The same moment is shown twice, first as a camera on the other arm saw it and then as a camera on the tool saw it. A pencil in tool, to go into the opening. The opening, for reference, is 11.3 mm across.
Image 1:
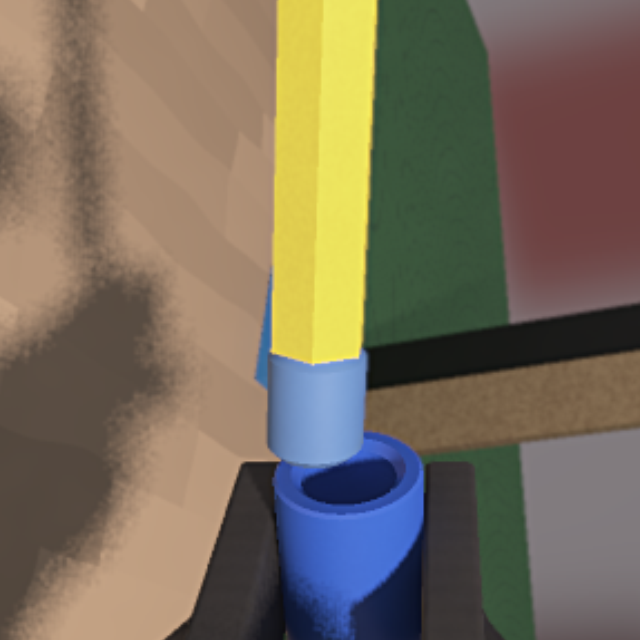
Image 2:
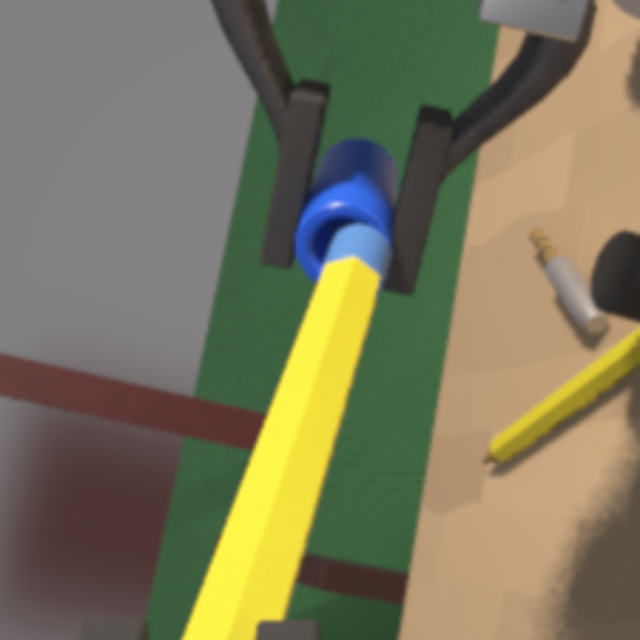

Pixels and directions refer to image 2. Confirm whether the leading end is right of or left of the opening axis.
Right
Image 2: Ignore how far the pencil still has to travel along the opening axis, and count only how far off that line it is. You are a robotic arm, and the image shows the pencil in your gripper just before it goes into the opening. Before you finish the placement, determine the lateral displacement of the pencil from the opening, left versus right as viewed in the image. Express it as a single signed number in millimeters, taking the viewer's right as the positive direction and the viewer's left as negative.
+3.5 mm
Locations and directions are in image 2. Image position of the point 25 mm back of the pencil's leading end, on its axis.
x=337, y=322
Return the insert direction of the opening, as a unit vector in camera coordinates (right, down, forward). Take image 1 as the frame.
[0.02, 0.95, 0.33]
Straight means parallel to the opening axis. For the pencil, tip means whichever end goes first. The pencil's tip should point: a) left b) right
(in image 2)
a
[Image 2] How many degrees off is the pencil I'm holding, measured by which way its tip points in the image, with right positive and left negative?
4°
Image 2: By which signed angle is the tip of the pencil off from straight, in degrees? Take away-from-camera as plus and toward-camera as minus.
-6°
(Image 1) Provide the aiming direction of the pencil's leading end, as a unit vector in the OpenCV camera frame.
[-0.06, 0.97, 0.22]
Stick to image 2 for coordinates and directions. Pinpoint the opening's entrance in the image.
x=342, y=248
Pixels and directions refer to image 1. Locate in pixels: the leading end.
x=314, y=449
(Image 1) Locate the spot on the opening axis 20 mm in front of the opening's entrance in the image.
x=341, y=314
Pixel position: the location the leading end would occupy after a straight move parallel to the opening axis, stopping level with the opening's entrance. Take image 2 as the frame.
x=363, y=239
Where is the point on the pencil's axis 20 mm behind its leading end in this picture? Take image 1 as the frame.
x=320, y=279
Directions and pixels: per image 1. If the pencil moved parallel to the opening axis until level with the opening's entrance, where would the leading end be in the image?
x=316, y=482
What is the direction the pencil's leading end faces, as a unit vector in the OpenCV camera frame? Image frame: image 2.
[0.20, -0.52, 0.83]
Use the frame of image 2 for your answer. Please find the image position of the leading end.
x=361, y=249
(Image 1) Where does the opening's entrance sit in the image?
x=348, y=469
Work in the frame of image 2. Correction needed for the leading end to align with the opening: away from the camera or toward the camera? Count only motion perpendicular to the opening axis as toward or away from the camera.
Away
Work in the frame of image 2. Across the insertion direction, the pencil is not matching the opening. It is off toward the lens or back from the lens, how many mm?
Toward the lens, 2.6 mm.
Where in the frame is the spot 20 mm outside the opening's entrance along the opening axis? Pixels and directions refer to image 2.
x=332, y=295
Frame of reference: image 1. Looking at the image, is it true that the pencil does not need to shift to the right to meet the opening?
No
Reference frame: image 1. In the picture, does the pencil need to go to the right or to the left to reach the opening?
It needs to go to the right.
